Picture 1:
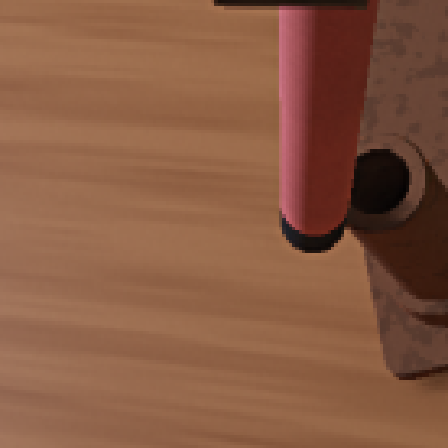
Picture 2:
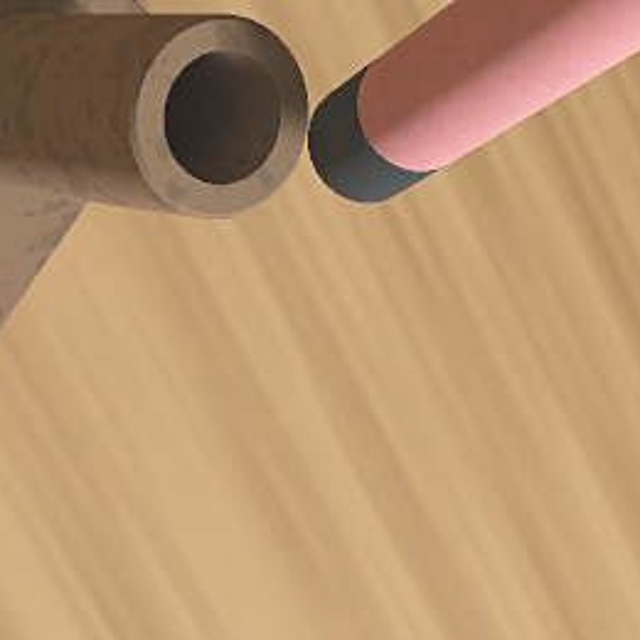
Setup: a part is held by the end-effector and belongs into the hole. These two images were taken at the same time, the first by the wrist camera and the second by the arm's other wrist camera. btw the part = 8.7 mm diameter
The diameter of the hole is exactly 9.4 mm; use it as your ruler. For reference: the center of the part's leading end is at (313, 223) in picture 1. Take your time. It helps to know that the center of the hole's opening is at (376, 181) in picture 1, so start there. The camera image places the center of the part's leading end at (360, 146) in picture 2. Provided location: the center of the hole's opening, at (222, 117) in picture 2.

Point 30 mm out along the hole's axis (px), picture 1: (311, 99)
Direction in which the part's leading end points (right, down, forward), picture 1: [-0.04, 0.37, 0.93]
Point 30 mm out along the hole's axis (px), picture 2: (448, 134)
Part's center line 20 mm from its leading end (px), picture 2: (469, 73)
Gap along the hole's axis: 2.5 mm
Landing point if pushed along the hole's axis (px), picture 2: (342, 144)
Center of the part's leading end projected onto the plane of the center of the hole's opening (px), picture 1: (318, 228)
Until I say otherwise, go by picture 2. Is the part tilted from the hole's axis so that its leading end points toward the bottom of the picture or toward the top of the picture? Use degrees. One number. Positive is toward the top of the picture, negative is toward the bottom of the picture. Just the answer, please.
-15
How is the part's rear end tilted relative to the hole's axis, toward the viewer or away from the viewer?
Toward
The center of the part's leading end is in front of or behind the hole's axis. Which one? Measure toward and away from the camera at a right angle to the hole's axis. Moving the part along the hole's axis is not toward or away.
Behind
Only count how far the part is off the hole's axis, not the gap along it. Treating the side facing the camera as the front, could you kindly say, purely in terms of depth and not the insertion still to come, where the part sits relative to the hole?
Behind it
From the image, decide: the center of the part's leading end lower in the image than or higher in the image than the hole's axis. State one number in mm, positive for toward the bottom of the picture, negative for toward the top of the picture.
+1.2
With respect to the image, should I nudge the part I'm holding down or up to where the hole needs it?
up
